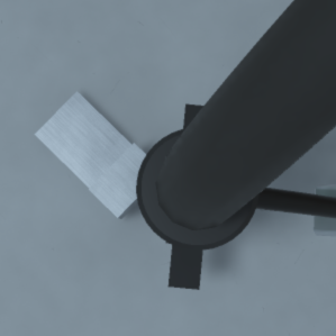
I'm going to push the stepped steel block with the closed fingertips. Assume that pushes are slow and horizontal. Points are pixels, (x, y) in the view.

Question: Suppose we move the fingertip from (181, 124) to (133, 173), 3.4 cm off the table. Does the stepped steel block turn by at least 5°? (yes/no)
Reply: yes
